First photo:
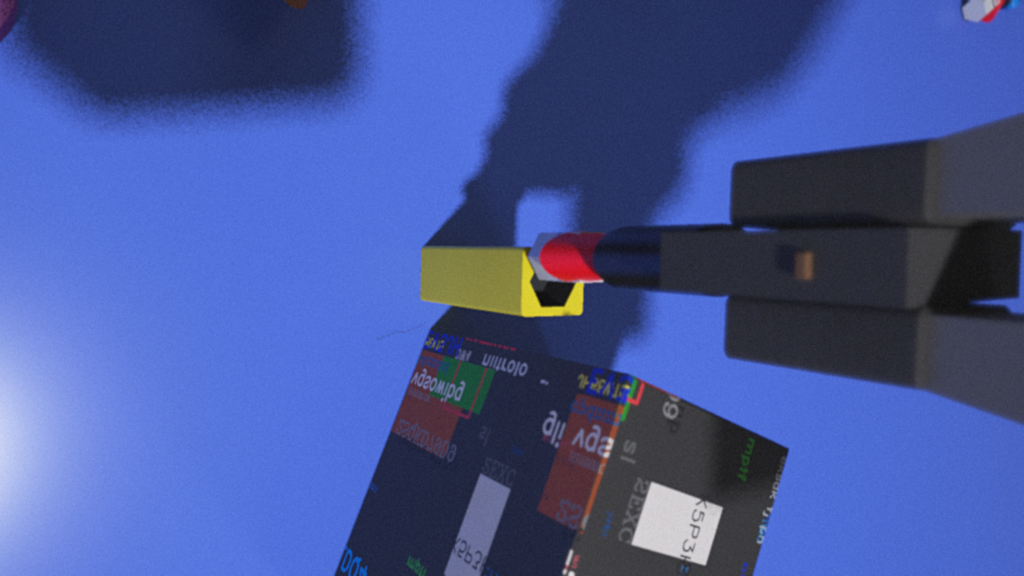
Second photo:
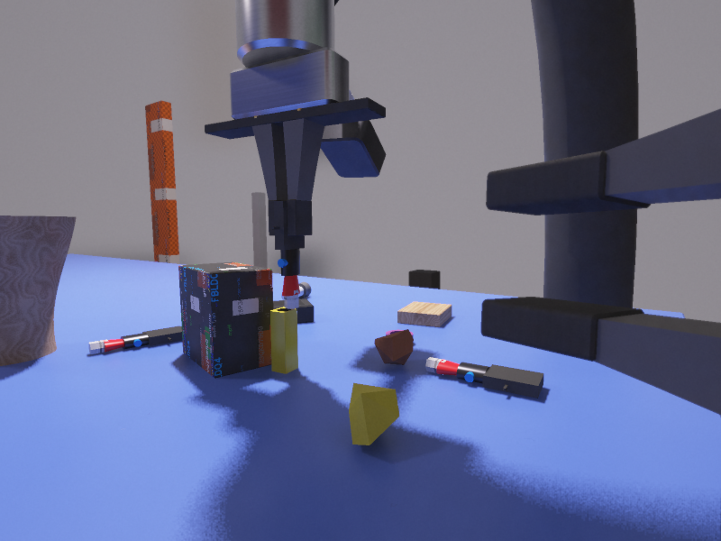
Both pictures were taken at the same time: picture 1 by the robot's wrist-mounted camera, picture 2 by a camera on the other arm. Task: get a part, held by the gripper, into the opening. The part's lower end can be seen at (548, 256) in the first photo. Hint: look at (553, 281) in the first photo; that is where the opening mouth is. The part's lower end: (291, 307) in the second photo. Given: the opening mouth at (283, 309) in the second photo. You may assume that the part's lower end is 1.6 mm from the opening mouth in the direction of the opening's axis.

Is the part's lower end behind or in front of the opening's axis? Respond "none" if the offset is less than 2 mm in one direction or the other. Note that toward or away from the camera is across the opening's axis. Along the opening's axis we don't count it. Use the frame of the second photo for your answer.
none
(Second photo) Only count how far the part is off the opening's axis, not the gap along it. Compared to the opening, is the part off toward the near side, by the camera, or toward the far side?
Toward the near side, 1.0 mm.
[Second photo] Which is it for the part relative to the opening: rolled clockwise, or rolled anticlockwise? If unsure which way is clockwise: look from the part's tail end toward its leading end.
Anticlockwise
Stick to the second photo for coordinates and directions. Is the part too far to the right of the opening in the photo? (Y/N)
Y
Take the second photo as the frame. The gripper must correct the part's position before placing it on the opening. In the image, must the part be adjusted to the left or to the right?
To the left
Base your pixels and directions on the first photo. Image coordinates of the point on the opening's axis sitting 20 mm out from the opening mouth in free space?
(628, 287)
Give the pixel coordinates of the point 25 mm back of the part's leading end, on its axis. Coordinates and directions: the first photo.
(647, 258)
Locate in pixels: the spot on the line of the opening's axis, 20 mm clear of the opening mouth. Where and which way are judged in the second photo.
(283, 280)
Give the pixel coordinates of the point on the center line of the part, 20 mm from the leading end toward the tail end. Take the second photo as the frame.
(290, 277)
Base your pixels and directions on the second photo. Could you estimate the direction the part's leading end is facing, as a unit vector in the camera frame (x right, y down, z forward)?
[0.00, 0.99, 0.11]
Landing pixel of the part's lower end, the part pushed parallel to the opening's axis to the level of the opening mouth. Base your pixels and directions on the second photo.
(291, 309)
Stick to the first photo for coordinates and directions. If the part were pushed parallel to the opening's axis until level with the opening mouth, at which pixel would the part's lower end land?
(543, 255)
